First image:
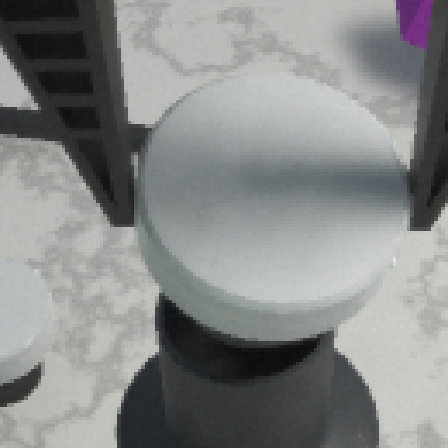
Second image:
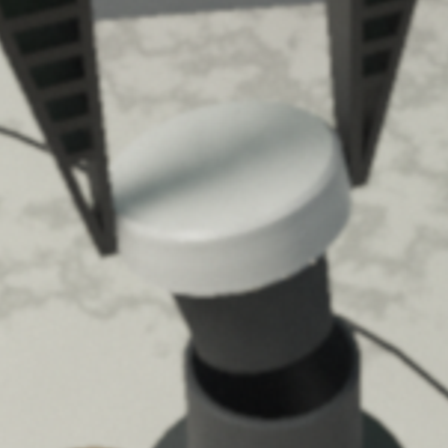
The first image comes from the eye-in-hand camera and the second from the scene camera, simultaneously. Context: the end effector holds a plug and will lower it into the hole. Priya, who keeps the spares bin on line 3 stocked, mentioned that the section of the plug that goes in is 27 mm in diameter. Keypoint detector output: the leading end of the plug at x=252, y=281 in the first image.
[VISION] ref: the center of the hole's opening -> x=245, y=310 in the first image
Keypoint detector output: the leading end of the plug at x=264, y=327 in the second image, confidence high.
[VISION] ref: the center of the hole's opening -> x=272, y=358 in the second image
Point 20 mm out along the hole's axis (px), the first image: x=244, y=229
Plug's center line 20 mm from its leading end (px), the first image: x=266, y=222
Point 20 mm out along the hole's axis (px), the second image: x=269, y=273
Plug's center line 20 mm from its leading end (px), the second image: x=236, y=226
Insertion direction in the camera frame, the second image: [-0.05, 0.61, 0.79]
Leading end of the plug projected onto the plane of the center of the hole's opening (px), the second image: x=265, y=359
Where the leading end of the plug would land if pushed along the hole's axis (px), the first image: x=252, y=311
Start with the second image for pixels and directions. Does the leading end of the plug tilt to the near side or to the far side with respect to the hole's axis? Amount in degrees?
11° to the near side
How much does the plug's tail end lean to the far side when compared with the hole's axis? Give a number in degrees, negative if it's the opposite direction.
+11
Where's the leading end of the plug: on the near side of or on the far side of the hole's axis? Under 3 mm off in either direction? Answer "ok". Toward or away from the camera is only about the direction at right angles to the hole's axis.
ok
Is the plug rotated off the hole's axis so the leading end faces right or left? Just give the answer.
Right
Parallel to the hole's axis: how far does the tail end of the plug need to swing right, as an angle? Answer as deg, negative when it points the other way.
+11
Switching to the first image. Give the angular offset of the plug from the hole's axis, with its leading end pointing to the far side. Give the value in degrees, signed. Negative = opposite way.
+14
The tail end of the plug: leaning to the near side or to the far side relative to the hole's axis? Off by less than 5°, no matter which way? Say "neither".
Near side
